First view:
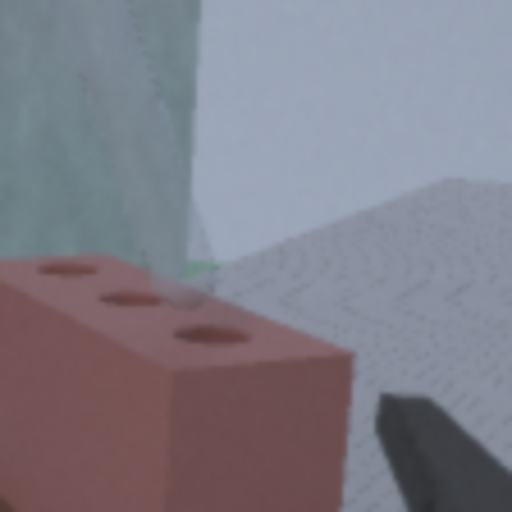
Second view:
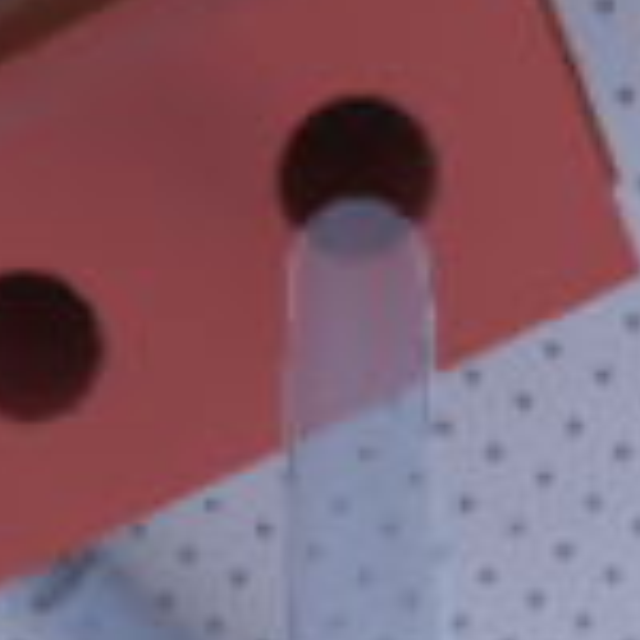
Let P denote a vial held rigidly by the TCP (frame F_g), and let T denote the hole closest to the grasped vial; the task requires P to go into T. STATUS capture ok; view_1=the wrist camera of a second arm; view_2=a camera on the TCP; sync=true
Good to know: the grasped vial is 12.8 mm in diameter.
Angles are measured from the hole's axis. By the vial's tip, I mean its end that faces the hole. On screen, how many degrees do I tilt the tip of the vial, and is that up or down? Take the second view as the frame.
21°, down
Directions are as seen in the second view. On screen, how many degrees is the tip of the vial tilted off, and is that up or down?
21°, up
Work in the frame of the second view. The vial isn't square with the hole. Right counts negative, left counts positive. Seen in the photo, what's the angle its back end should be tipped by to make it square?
-2°
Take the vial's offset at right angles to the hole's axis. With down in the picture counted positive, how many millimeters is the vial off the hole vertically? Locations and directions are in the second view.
3.7 mm
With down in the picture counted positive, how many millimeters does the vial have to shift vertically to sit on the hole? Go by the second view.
-3.7 mm
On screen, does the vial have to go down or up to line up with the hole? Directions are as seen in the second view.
Up
